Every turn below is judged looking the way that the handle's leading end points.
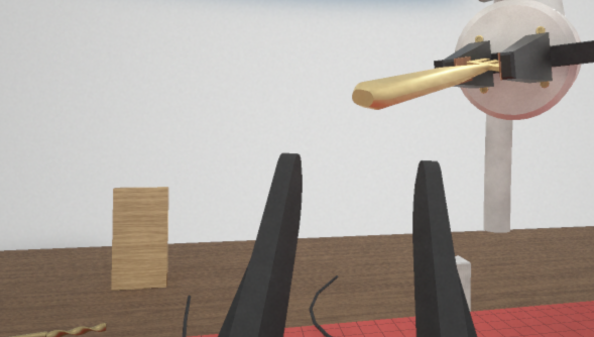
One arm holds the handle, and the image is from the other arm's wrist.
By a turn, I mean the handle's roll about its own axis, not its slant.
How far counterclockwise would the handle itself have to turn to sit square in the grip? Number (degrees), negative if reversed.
-15.6
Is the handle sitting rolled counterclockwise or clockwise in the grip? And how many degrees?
counterclockwise, 15.6°
